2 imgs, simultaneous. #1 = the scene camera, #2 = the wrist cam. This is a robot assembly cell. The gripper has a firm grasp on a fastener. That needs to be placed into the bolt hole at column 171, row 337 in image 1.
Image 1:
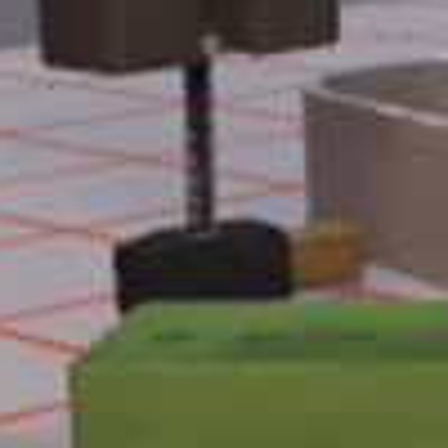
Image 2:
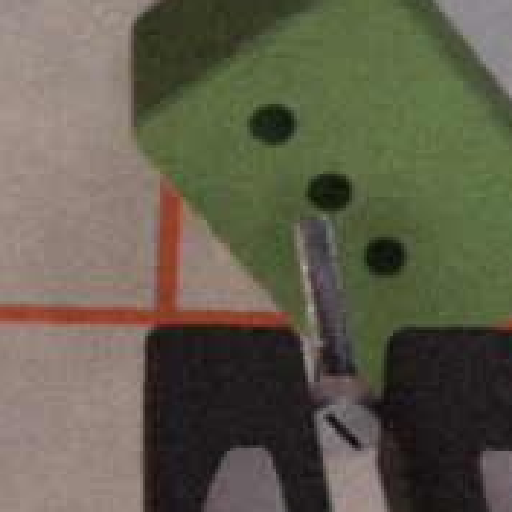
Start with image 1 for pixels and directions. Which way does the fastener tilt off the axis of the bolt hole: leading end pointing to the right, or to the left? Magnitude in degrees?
left, 2°
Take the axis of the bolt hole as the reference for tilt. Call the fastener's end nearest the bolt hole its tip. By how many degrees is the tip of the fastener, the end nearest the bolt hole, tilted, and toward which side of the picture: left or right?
2° to the left
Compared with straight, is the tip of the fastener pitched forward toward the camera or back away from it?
The tip is pitched back away from the camera.
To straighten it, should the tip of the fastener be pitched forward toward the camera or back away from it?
The tip should be pitched forward toward the camera.
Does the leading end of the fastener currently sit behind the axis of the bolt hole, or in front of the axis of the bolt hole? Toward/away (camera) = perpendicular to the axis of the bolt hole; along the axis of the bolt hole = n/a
in front
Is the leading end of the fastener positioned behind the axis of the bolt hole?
no
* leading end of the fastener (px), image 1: [201, 233]
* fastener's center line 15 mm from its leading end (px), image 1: [197, 80]
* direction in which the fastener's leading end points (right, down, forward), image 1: [-0.03, 0.97, 0.24]
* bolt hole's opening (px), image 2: [272, 124]
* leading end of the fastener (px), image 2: [311, 226]
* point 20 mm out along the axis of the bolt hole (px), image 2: [301, 276]
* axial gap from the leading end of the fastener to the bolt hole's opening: 10.3 mm
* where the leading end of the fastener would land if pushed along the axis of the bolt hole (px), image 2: [295, 153]
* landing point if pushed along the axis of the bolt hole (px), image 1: [207, 337]
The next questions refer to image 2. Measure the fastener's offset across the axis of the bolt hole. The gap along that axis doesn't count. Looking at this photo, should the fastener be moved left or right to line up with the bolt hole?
It should be moved left.
